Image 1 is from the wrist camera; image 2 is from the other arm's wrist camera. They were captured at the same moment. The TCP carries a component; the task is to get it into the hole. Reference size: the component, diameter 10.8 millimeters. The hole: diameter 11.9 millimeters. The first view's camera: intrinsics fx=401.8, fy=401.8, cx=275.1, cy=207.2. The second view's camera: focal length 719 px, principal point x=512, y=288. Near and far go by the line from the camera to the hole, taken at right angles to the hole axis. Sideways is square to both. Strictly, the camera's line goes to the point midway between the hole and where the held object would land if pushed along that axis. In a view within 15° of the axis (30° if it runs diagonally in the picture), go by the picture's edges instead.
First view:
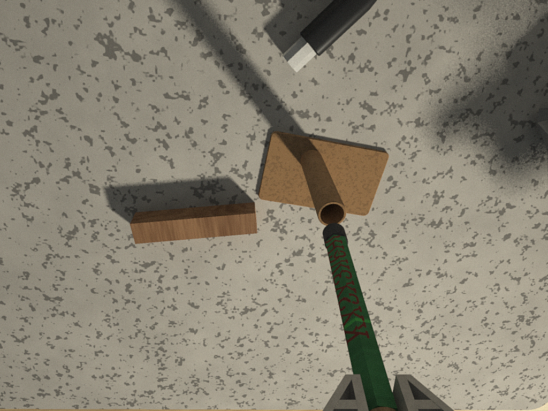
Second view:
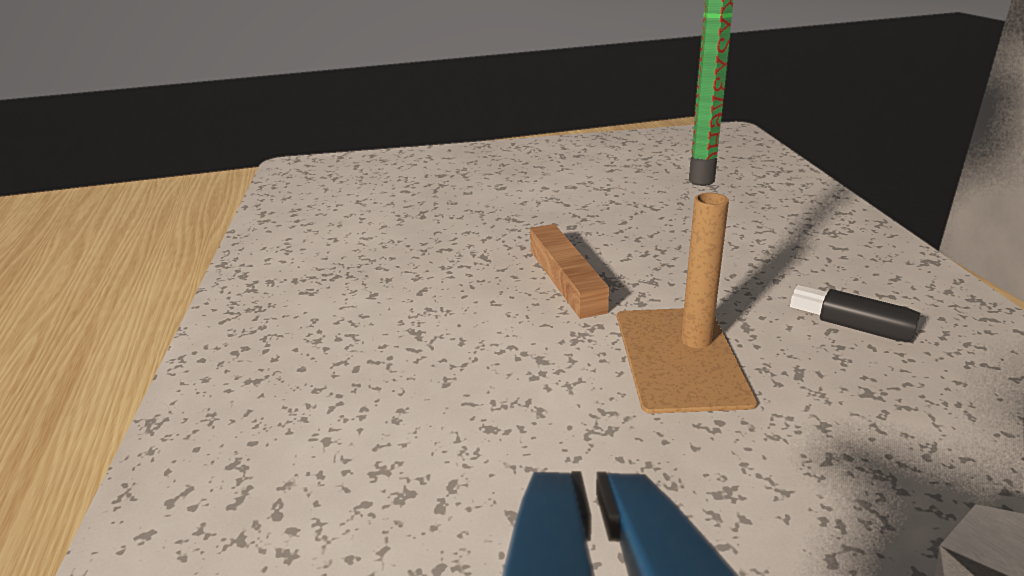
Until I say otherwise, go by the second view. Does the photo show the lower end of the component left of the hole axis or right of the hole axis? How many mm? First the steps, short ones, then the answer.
Leading end at x=701, y=182, hole at x=711, y=198
Gap along the axis ≈ 7.8 mm
Pushed straight in, it lands at x=699, y=199
Its miss has a component of 11.7 px left
Scale that way ≈ 2.41 px/mm
Offset = 11.7 / 2.41 = 4.9 mm
Answer: Left, 4.9 mm

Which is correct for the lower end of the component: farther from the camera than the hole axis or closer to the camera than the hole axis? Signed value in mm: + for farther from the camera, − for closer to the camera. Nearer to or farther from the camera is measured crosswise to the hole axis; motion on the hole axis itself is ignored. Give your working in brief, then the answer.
The second view: leading end at x=701, y=182, hole at x=711, y=198
The first view: leading end at x=333, y=231, hole at x=332, y=214
Let g be the gap along the axis, d the offset away from the second view's camera, and s the offset to the right in the second view
s ≈ -4.9 mm
In the second view it looks 6.4 mm out along the axis: 0.92 g + 0.38 d = 6.4
In the first view it looks 8.1 mm out along the axis: 0.52 g - 0.66 d - 0.55 s = 8.1
Solving: g = 7.8 mm, d = -2.0 mm
Answer: -2.0

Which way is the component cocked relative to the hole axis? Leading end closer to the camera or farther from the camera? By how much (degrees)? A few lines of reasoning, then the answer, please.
Leading end at x=701, y=182
50 mm back along its center line: x=713, y=59
If it were straight, that would be at x=713, y=61
The difference has a component of 2.0 px farther from the camera
At about 0.58 px/mm, that's 2.0 / 0.58 = 3.4 mm
Its back end leans asin(3.4 / 50) = 4° that way, so its leading end points closer to the camera
Answer: Closer, 4°

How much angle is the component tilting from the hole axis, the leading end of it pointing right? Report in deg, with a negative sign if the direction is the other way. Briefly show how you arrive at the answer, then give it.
Leading end at x=701, y=182
50 mm back along its center line: x=713, y=59
If it were straight, that would be at x=713, y=61
The difference has a component of 0.5 px left
At about 2.65 px/mm, that's 0.5 / 2.65 = 0.2 mm
Its back end leans asin(0.2 / 50) = 0° that way
Answer: 0

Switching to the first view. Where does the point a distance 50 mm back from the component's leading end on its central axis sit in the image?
x=350, y=298

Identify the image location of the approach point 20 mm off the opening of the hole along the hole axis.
x=340, y=235

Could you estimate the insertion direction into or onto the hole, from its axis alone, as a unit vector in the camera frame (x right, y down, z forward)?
[-0.06, -0.47, 0.88]

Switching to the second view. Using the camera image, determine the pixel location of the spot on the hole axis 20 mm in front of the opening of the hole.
x=716, y=153

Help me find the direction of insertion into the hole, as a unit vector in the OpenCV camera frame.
[0.04, 0.87, 0.50]

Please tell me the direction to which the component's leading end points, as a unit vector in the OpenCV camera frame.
[0.02, 0.90, 0.44]

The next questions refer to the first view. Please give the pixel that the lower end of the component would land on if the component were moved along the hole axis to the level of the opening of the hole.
x=330, y=223

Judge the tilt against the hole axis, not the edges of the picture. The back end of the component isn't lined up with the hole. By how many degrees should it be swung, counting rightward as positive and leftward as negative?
+3°
